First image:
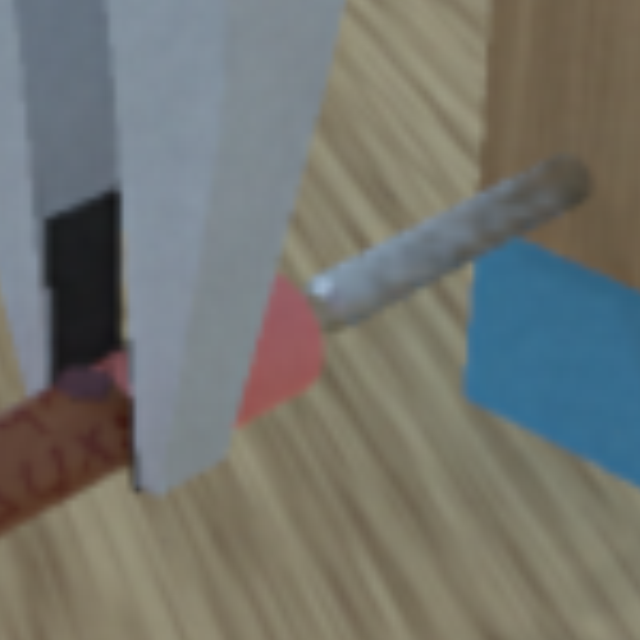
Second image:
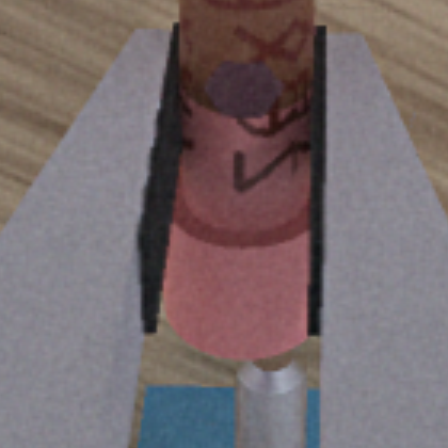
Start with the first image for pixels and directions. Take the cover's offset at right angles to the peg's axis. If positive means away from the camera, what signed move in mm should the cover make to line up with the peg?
+4.1 mm
